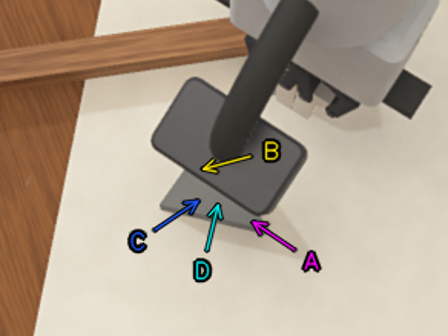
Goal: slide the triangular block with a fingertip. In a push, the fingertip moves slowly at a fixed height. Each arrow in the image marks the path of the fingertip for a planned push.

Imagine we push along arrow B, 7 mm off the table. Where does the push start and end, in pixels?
From (250, 156) to (203, 169)

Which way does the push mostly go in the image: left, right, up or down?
left

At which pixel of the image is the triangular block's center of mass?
(211, 194)

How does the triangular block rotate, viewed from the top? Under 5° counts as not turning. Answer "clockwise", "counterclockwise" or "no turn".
counterclockwise
